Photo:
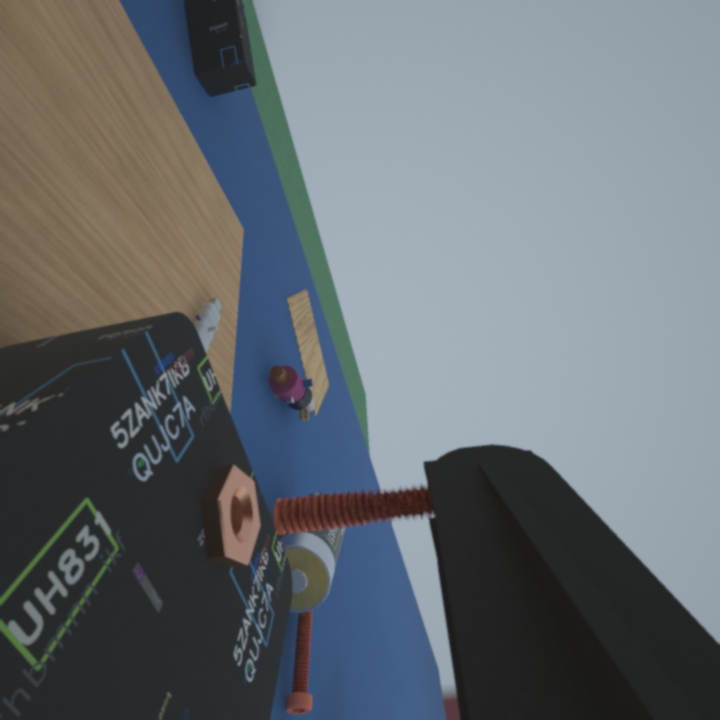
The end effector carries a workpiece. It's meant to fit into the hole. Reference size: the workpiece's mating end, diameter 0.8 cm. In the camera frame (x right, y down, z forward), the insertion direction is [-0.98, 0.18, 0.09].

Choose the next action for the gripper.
Swing the workpiece's rear end 2° up in the image and 4° towards the camera, pivoting on its tip. Shift the workpiece 1.7 mm up in the image and 0.9 mm towards the camera. Then guide it straight in.
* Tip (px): (278, 516)
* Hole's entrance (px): (242, 514)
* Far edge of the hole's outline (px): (250, 513)
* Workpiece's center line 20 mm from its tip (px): (367, 507)
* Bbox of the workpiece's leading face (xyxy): [273, 498, 282, 535]
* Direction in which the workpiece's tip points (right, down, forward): [-0.99, 0.12, 0.04]
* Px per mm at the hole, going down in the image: 4.7
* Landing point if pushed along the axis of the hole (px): (244, 521)
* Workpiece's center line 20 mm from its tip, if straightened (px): (366, 503)
